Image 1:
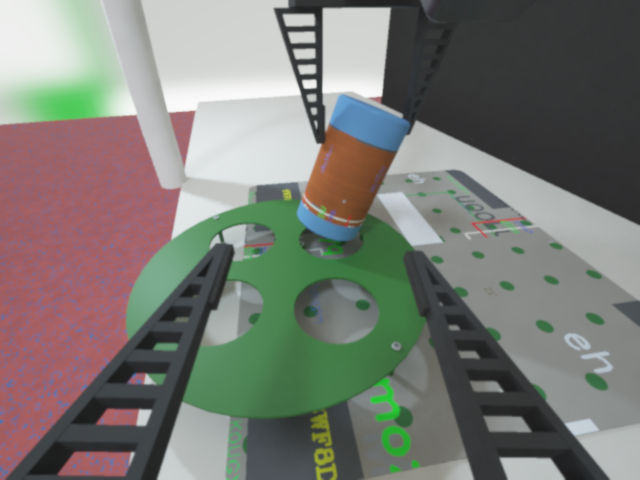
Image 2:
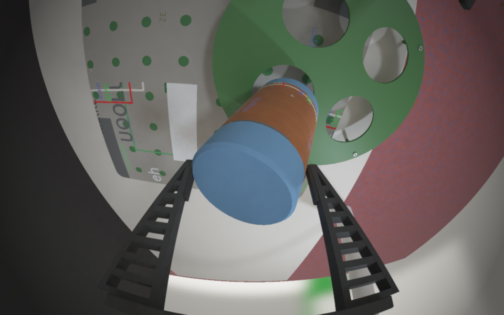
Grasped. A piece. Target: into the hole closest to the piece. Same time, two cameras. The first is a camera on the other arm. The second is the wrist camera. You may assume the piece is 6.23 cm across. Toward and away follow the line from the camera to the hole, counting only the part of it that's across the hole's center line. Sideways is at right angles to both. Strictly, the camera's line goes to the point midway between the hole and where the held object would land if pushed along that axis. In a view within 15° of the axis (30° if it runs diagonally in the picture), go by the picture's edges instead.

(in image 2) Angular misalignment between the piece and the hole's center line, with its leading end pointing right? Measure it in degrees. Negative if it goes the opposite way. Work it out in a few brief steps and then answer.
Leading end at [286, 108]
50 mm back along its center line: [271, 134]
If it were straight, that would be at [295, 138]
The difference has a component of 21.8 px left
At about 1.31 px/mm, that's 21.8 / 1.31 = 16.6 mm
Its rear end leans asin(16.6 / 50) = 19° that way, so its leading end points right
Answer: 19
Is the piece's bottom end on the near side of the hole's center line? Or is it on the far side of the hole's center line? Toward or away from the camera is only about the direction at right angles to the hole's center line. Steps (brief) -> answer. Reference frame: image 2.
Image 2: leading end at [286, 108], hole at [283, 95]
Image 1: leading end at [326, 223], hole at [331, 238]
Let g be the gap along the axis, d the offset away from image 2's camera, and s the offset to the right in image 2
s ≈ -1.6 mm
In image 2 it looks 12.9 mm out along the axis: 0.41 g + 0.91 d + 0.01 s = 12.9
In image 1 it looks 14.4 mm out along the axis: 0.81 g + 0.43 d - 0.4 s = 14.4
Solving: g = 12.4 mm, d = 8.6 mm
Answer: far side
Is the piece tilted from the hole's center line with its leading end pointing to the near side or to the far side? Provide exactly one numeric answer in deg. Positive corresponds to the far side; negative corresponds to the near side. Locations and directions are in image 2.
9
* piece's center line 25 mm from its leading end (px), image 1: [336, 201]
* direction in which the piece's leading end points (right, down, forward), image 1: [-0.34, 0.81, 0.48]
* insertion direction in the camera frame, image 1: [0.01, 0.81, 0.59]
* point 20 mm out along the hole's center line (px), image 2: [286, 103]
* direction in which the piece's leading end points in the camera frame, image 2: [0.37, -0.60, 0.71]
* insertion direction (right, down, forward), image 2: [0.00, -0.66, 0.75]
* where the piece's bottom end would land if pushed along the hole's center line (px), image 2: [284, 102]
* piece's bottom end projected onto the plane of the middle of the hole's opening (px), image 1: [326, 234]
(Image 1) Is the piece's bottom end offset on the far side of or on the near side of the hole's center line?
far side
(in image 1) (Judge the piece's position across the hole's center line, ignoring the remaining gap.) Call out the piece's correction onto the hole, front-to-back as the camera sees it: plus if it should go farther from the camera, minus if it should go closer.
-7.3 mm
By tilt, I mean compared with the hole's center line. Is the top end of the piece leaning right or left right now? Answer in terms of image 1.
Right
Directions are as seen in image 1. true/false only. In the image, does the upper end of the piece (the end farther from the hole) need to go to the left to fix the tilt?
true
